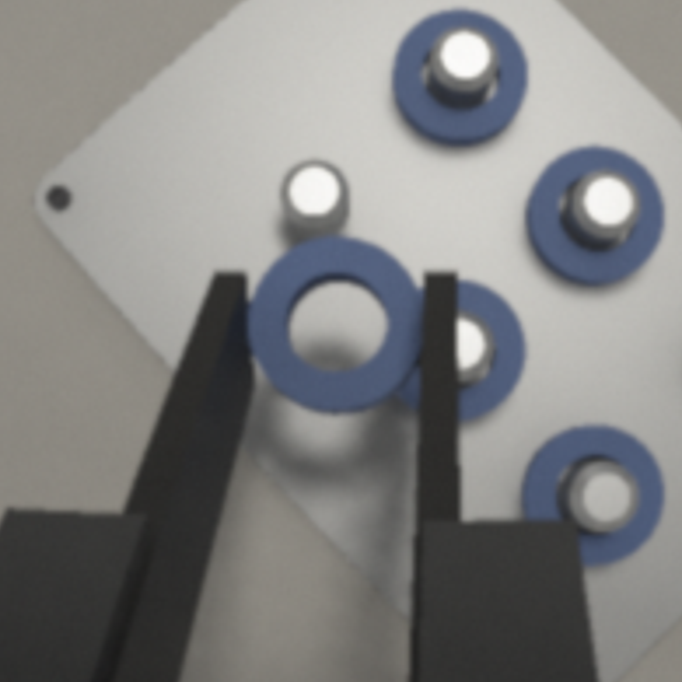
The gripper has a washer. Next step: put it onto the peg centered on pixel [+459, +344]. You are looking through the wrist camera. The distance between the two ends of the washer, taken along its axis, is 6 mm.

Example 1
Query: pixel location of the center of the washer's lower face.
(338, 330)
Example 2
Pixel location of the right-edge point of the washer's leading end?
(424, 330)
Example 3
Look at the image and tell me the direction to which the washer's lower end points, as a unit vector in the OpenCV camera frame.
[-0.02, 0.29, 0.96]
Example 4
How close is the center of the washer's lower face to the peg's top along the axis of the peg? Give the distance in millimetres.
Hard to tell when looking along the axis: probably 23 to 44 mm. A look from the side would help.
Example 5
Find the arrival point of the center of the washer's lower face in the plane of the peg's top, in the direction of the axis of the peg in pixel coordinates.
(342, 345)
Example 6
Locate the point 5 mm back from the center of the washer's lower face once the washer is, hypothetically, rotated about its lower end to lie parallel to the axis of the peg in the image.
(338, 327)
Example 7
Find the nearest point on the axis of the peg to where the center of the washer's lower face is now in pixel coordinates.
(472, 329)
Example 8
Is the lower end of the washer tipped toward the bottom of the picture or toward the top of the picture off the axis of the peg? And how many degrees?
Down, 6°
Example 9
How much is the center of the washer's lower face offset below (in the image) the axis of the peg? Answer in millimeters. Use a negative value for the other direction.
0.3
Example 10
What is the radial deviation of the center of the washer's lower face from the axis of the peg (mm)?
19.8 mm
